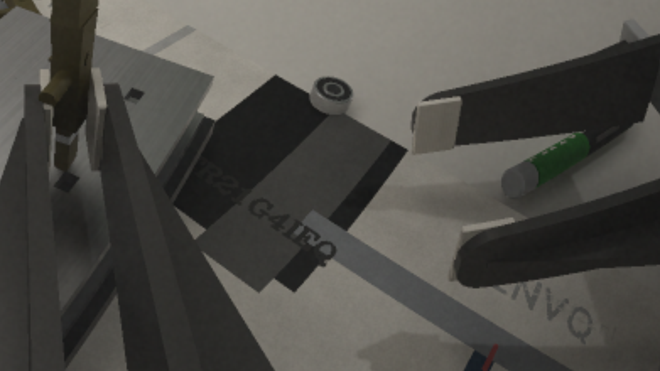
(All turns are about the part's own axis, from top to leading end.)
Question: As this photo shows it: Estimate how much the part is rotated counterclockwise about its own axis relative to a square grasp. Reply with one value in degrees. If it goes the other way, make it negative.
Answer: -28.5

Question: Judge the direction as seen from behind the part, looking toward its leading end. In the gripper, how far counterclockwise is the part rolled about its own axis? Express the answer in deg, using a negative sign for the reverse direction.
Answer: -28.5

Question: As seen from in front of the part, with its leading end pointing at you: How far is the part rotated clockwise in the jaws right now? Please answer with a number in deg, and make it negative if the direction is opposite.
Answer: -28.5
